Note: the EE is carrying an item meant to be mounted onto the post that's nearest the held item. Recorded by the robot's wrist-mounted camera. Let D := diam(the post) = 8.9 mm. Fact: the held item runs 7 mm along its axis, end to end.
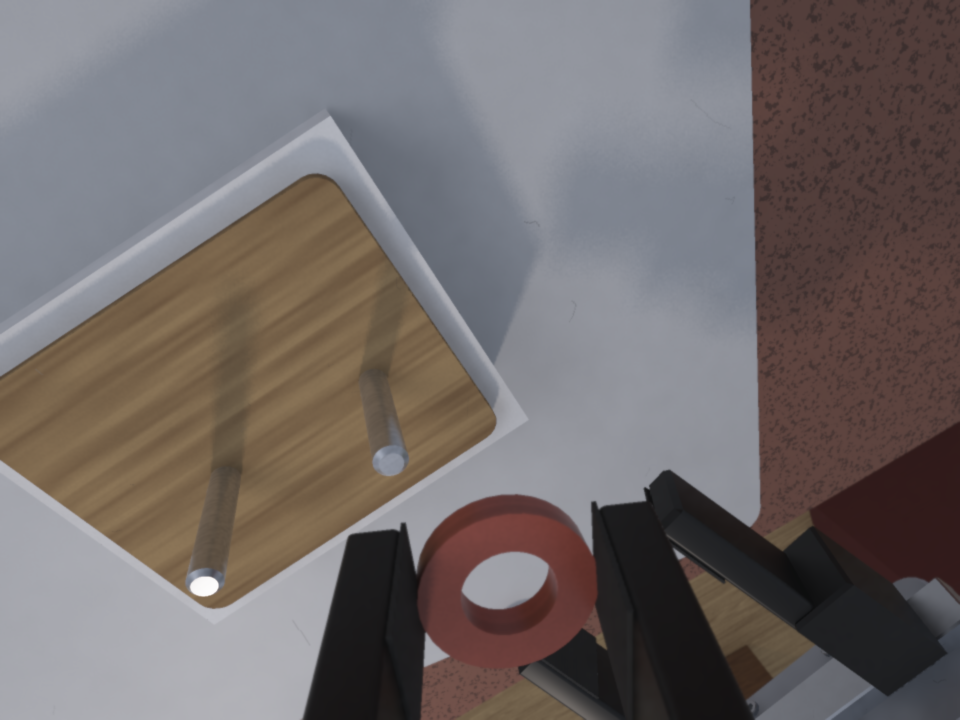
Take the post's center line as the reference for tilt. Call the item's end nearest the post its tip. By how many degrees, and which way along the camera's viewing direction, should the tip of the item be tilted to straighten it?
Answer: 9.8° toward the camera
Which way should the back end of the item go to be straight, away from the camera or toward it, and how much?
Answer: Away from the camera, 9.8 degrees.
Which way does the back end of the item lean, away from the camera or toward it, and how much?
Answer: Toward the camera, 9.8 degrees.
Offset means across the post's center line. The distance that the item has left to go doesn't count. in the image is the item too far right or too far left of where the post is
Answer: too far right
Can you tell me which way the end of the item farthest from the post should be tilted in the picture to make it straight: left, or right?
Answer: Right
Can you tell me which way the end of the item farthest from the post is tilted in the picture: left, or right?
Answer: Left
